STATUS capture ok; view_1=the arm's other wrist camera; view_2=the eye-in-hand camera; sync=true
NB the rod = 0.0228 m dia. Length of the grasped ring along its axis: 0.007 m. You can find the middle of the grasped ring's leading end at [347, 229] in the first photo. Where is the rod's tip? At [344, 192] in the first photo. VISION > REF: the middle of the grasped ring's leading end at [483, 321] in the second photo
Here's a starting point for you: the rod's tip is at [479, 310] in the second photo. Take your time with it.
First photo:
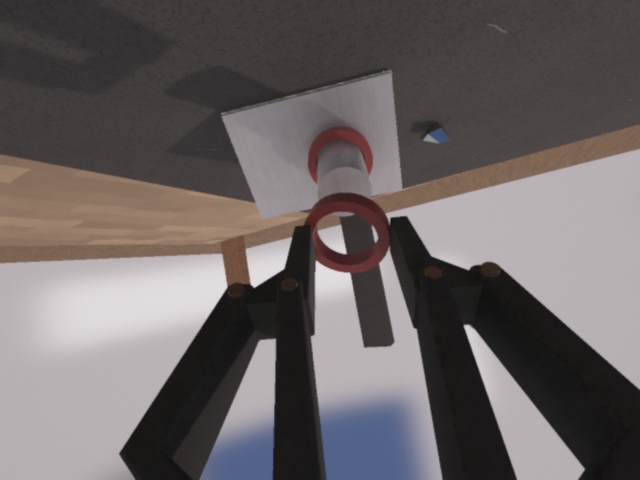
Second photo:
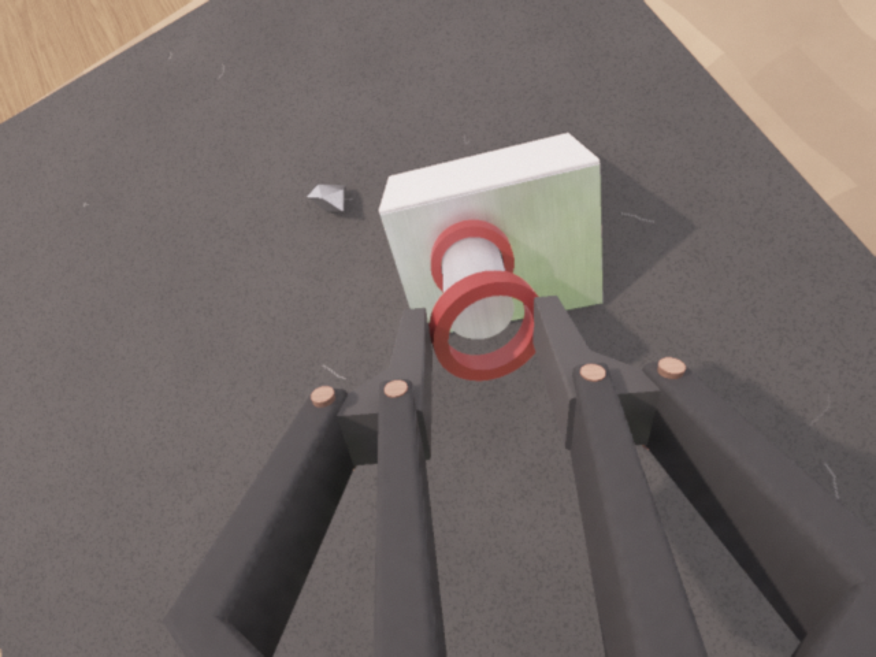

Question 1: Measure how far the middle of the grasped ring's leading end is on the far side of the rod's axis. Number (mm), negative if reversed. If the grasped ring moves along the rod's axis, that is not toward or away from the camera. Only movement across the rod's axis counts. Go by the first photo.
7.2
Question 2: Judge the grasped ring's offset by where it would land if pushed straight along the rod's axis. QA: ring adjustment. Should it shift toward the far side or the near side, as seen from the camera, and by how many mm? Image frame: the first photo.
Near side, 7.2 mm
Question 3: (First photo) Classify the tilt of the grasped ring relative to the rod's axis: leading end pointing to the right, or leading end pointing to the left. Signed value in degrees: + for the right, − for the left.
12
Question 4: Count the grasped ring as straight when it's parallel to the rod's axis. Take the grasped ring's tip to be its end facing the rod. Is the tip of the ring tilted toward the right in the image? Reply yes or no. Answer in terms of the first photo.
yes
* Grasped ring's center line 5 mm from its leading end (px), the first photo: [345, 236]
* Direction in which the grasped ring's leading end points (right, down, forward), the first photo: [0.21, -0.58, 0.79]
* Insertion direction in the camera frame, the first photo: [0.00, -0.58, 0.81]
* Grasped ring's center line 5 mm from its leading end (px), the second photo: [489, 330]
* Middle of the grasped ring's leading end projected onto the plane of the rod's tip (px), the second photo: [479, 291]
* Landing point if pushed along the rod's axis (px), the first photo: [344, 208]
